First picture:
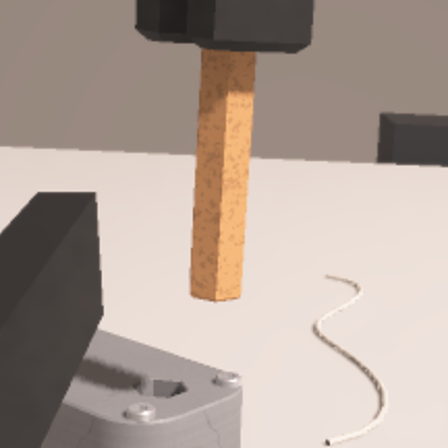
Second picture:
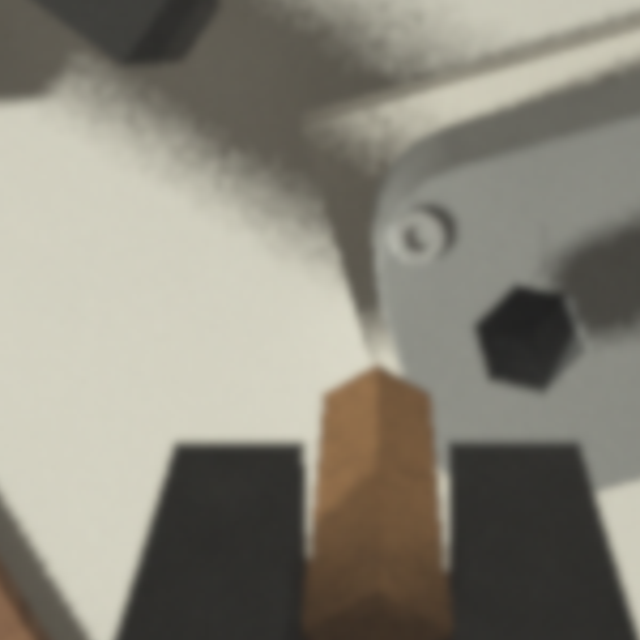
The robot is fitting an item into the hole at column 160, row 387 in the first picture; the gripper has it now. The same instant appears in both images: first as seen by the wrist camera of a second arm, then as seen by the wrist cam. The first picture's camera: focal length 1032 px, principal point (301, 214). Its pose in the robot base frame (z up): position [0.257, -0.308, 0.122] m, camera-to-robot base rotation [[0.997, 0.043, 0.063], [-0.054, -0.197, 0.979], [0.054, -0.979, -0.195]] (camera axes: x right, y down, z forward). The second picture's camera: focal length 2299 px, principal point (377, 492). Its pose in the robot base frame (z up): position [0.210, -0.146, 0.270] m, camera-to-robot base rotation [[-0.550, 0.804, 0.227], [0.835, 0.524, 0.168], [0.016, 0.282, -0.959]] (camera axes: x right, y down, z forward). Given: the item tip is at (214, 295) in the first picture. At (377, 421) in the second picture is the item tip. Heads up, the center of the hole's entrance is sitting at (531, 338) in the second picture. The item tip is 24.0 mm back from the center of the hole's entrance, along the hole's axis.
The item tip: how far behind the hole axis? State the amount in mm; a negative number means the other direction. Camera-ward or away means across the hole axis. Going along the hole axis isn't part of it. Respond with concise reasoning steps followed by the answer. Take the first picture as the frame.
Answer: The first picture: tip at (214, 295), hole at (160, 387)
The second picture: tip at (377, 421), hole at (531, 338)
Let g be the gap along the axis, d the offset away from the first picture's camera, and s the offset to the right in the first picture
s ≈ 10.2 mm
In the first picture it looks 17.8 mm out along the axis: 0.93 g + 0.36 d - 0.01 s = 17.8
In the second picture it looks 2.1 mm out along the axis: 0.23 g + 0.76 d + 0.6 s = 2.1
Solving: g = 24.1 mm, d = -12.6 mm
=> -12.6

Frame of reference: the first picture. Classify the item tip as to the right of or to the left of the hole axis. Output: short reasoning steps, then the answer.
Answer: Tip at (214, 295), hole at (160, 387)
Gap along the axis ≈ 24.0 mm
Pushed straight in, it lands at (210, 411)
Its miss has a component of 50.4 px to the right
Scale that way ≈ 4.93 px/mm
Offset = 50.4 / 4.93 = 10.2 mm
=> Right

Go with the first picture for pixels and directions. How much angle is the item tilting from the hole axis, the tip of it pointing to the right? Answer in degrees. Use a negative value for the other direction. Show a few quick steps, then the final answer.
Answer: Tip at (214, 295)
30 mm back along its center line: (223, 142)
If it were straight, that would be at (220, 142)
The difference has a component of 2.8 px to the right
At about 5.33 px/mm, that's 2.8 / 5.33 = 0.5 mm
Its back end leans asin(0.5 / 30) = 1° that way, so its tip points to the left
=> -1

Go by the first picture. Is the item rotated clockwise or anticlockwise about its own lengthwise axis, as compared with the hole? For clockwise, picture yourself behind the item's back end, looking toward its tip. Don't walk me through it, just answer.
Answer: Clockwise
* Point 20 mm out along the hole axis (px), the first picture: (163, 295)
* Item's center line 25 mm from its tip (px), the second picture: (377, 503)
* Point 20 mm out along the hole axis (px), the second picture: (549, 386)
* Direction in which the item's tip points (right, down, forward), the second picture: [0.00, -0.29, 0.96]
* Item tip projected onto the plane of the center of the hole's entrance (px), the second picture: (373, 361)

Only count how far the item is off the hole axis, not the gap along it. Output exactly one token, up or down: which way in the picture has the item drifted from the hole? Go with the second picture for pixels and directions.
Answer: down

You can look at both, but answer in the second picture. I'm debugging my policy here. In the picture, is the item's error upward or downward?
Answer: Downward

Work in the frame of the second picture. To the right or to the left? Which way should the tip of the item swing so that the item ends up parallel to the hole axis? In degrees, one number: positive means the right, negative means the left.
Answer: -1
